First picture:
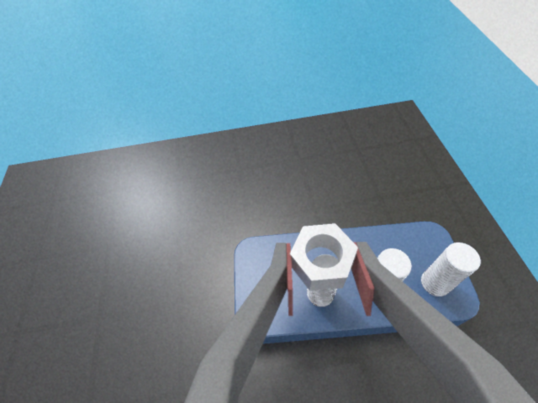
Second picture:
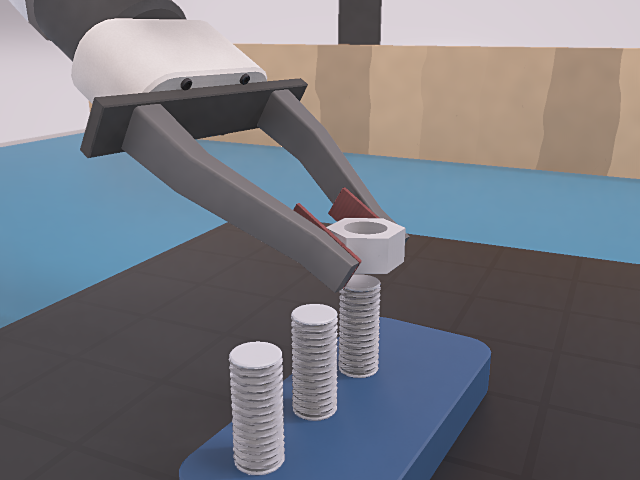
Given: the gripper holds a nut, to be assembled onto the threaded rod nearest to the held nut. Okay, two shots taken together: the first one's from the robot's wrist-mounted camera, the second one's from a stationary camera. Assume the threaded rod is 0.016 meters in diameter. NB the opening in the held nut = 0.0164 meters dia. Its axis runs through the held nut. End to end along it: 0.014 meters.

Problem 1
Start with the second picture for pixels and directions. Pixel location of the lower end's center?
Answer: [364, 262]

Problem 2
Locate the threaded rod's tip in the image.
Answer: [360, 281]

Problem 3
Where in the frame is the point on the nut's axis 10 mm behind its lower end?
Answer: [365, 236]

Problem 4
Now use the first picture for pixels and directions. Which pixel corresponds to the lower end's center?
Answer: [321, 263]

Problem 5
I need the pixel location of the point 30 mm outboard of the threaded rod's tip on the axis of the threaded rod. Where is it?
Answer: [333, 240]

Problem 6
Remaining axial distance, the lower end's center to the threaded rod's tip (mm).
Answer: 7 mm

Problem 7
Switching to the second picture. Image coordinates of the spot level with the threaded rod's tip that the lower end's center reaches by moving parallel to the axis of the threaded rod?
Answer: [364, 278]

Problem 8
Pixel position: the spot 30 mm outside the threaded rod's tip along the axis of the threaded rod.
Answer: [361, 204]

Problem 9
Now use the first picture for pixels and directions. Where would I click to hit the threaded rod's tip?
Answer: [326, 268]

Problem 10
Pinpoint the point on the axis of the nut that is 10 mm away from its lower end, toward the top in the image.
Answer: [323, 254]

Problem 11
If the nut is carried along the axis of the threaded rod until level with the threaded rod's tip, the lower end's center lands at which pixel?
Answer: [320, 268]
